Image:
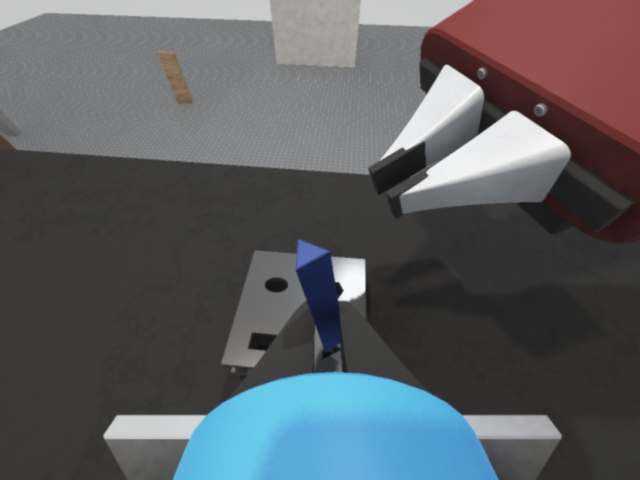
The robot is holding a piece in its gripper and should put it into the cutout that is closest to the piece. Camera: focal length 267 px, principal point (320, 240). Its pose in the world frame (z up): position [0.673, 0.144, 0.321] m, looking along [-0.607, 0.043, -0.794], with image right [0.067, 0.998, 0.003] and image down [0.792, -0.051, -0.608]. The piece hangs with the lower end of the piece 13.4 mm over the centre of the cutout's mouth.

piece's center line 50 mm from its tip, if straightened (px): (336, 306)

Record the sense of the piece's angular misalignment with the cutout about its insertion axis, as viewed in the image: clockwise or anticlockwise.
anticlockwise

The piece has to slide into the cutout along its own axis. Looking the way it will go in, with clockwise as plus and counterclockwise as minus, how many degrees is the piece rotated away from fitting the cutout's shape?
-5.4°

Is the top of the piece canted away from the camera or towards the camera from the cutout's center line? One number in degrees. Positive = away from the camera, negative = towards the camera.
1.0

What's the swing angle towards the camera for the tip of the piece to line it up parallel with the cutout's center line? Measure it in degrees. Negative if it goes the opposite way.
-1.0
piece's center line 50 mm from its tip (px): (321, 302)

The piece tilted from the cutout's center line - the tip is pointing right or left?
right

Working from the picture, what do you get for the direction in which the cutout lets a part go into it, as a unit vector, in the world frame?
[0.00, 0.00, -1.00]

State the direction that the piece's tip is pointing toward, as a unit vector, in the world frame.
[0.04, 0.13, -0.99]
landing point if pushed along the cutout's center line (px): (330, 347)
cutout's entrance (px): (329, 348)

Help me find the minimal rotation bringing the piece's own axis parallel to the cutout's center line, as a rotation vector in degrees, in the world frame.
[-7, 3, 0]

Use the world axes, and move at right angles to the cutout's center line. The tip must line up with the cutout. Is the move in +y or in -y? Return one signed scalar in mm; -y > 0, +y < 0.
0.9
